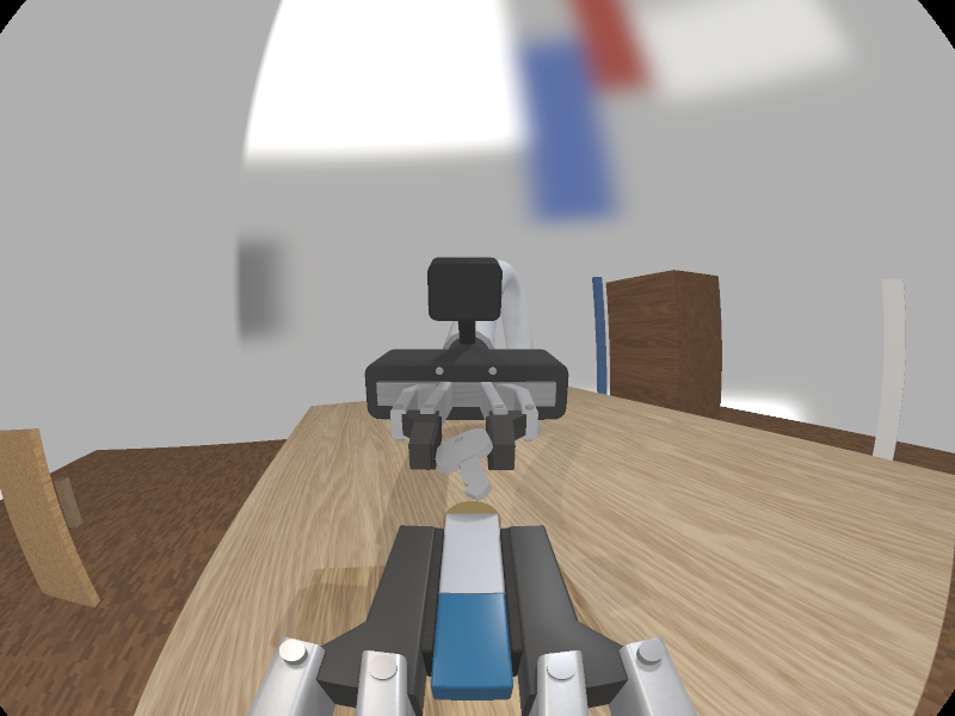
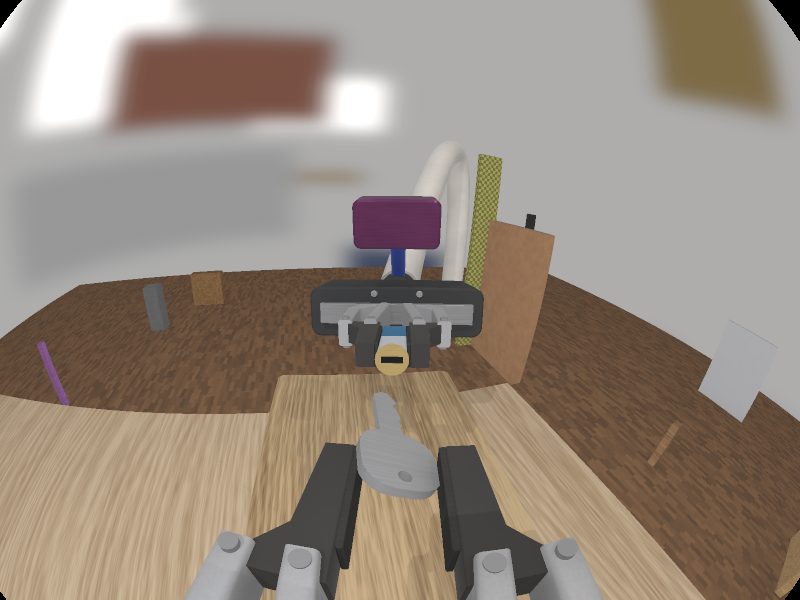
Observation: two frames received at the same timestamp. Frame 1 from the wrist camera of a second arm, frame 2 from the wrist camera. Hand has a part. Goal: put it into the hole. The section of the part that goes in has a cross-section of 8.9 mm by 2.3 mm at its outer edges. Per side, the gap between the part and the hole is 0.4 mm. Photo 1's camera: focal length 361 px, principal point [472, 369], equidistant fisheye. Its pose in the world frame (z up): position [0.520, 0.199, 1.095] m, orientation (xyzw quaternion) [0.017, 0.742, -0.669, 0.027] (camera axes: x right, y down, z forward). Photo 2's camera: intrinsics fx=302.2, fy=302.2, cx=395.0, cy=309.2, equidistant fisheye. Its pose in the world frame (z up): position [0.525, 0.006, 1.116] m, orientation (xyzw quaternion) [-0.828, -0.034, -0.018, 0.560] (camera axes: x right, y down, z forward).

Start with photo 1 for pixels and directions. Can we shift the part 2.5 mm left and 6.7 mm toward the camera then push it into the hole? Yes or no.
No. Swing the part's rear end 10° right and 4° toward the camera, pivoting on its tip. Roll it 23° counterclockwise, as seen from its rear end. Then make that move, and slide it straight in.
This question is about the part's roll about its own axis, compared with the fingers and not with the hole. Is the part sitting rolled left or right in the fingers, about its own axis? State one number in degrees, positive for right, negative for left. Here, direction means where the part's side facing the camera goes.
-24
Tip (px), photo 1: [480, 496]
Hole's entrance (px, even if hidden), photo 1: [472, 523]
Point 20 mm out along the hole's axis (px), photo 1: [472, 480]
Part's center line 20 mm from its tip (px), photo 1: [469, 468]
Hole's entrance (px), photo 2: [391, 359]
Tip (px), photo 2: [383, 395]
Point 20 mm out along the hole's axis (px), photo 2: [390, 379]
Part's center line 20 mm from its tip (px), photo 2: [390, 427]
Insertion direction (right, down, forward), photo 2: [0.02, -0.19, 0.98]
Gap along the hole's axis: 20.6 mm
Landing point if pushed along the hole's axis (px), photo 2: [385, 373]
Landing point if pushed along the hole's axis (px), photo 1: [481, 541]
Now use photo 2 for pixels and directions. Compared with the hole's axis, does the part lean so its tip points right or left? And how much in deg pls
10° left
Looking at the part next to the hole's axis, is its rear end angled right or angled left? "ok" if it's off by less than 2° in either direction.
Right
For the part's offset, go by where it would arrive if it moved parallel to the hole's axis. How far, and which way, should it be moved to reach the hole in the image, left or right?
1.9 mm right
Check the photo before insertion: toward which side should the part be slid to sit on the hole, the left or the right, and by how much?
The right, 1.9 mm
